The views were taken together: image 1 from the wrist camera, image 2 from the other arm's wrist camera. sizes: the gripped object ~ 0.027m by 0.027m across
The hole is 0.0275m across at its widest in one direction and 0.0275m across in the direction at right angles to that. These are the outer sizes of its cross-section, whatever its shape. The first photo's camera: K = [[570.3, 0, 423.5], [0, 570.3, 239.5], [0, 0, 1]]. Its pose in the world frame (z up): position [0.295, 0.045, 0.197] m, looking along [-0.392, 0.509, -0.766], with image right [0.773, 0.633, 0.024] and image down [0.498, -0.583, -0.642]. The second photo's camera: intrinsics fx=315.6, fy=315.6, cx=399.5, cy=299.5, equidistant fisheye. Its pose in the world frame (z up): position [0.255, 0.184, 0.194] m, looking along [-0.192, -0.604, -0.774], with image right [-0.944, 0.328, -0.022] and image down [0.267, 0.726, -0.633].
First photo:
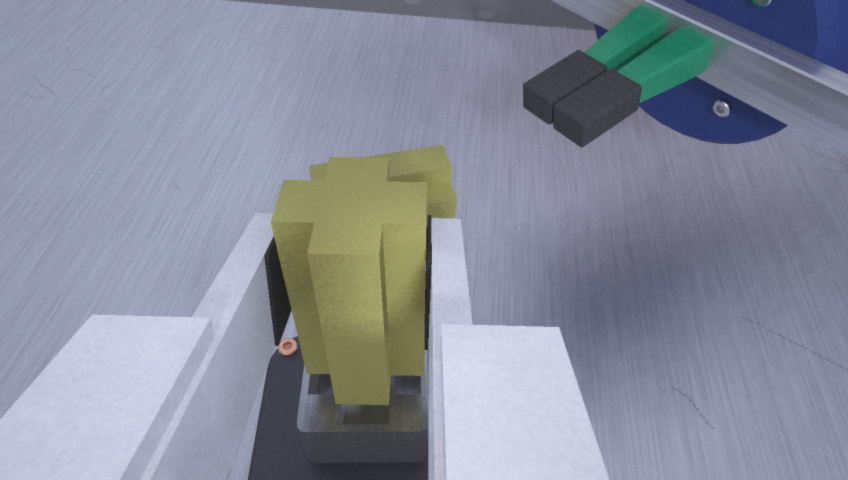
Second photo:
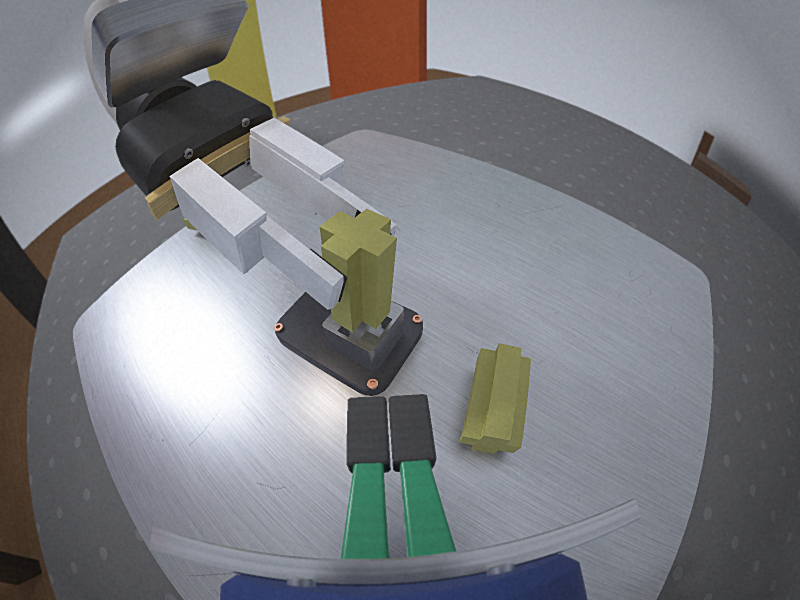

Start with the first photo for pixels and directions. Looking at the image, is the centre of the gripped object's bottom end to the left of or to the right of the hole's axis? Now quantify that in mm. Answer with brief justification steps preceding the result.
Tip at (367, 353), hole at (365, 370)
Gap along the axis ≈ 8.9 mm
Pushed straight in, it lands at (369, 370)
Its miss has a component of 3.6 px to the right
Scale that way ≈ 4.04 px/mm
Offset = 3.6 / 4.04 = 0.9 mm
Answer: 0.9 mm right
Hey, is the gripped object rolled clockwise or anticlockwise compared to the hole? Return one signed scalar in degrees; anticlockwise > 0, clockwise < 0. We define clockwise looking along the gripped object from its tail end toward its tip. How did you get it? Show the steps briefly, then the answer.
Across its tip, its midline runs from (310, 352) to (424, 354)
Matched to the hole, that would run from (310, 354) to (424, 352)
So it's rolled about 2° clockwise
Answer: -2
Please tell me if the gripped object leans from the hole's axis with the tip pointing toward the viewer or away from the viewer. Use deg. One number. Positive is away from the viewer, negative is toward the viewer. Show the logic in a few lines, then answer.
If it were straight, the gripped object would be seen about 29° from end-on
It's seen about 35° from end-on
Its tail end leans 35 - 29 = 6° away from the viewer, so its tip points toward the viewer
Answer: -6
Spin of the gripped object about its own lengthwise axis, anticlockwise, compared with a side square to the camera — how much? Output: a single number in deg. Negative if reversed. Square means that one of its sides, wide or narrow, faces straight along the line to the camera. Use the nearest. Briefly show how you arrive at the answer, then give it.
Across its tip, its midline runs from (310, 352) to (424, 354)
Square to the camera, that would run from (310, 360) to (423, 346)
So it's rolled about 10° clockwise
Answer: -10
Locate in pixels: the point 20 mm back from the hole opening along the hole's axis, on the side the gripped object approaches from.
(360, 329)
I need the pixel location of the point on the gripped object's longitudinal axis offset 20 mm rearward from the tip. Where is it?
(361, 298)
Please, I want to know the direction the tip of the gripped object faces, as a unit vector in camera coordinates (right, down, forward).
[-0.01, 0.72, 0.69]
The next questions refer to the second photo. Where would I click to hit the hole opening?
(362, 316)
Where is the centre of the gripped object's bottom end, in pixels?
(359, 306)
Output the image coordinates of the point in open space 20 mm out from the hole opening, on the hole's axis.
(358, 290)
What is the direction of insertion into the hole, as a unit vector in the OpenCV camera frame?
[0.02, 0.63, 0.77]
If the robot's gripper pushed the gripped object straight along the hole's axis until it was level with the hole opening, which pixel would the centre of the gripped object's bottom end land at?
(361, 317)
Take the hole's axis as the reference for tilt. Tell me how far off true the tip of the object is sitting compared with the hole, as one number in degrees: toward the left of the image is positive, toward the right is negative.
5°
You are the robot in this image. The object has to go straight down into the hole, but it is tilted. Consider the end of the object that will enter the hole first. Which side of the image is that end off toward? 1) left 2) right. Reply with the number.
1
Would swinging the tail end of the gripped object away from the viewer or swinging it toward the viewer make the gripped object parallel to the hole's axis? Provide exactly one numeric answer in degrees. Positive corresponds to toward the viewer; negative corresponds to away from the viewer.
-4
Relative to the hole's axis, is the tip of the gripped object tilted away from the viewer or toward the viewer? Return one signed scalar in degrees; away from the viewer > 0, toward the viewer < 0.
4
